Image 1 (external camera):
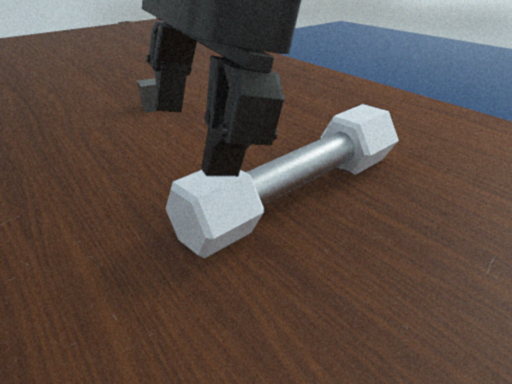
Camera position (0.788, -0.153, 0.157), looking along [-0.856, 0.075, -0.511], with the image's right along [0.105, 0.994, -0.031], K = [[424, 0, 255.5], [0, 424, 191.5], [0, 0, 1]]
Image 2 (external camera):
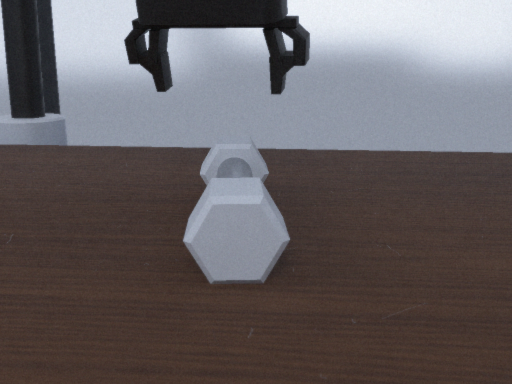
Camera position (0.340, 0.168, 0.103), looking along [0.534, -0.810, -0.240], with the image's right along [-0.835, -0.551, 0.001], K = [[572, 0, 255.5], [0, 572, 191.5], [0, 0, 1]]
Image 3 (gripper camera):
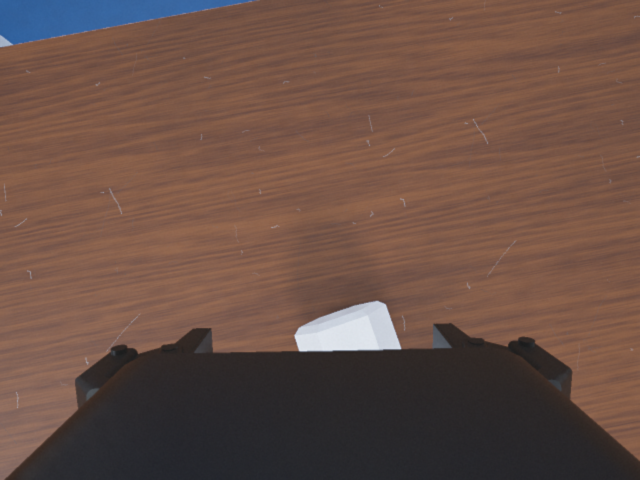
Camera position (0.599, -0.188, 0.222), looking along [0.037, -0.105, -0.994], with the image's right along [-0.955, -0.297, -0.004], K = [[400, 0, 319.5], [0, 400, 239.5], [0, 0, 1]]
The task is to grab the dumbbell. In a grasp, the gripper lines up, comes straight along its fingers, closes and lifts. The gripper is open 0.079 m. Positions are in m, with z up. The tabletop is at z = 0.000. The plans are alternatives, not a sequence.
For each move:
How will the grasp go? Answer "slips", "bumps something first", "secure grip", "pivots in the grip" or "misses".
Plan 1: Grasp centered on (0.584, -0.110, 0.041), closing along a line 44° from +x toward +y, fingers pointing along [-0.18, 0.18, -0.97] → bumps something first
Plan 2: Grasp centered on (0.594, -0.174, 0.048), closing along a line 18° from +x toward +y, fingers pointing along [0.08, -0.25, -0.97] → misses
